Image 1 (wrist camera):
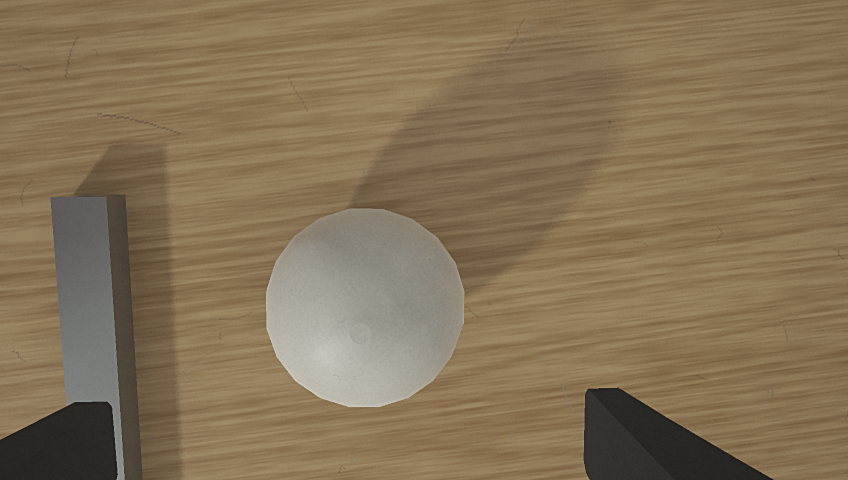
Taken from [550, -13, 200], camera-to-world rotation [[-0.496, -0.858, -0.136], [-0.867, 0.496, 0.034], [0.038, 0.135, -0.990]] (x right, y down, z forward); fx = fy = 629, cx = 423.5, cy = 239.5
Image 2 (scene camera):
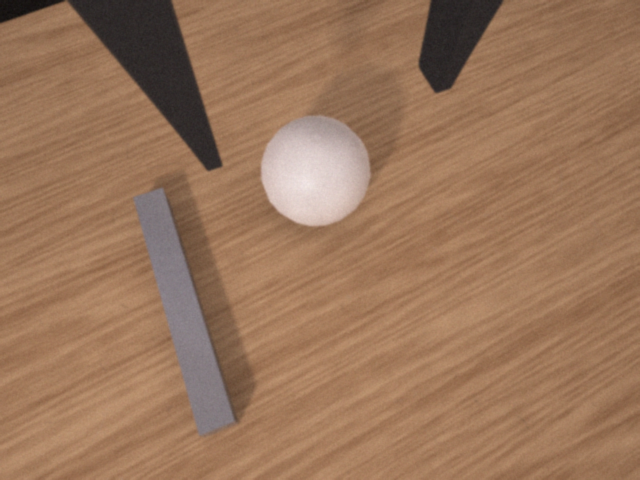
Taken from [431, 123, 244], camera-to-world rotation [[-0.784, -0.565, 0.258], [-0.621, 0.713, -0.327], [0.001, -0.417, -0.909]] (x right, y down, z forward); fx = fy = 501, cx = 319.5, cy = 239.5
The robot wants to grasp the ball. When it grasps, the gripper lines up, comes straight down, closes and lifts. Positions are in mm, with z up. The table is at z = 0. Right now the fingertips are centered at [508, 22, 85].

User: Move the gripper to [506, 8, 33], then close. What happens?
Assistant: It's held firmly, and lifts cleanly.

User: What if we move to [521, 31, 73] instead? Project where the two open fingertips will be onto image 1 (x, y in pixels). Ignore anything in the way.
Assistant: [66, 384] and [500, 373]

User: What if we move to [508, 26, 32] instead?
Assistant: [189, 360] and [516, 352]

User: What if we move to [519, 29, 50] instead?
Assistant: [129, 355] and [498, 346]

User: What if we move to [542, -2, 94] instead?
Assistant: [94, 231] and [628, 222]

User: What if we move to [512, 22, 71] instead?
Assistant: [133, 394] and [556, 383]

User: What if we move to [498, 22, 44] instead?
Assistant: [207, 400] and [556, 390]

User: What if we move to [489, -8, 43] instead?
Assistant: [328, 371] and [670, 363]
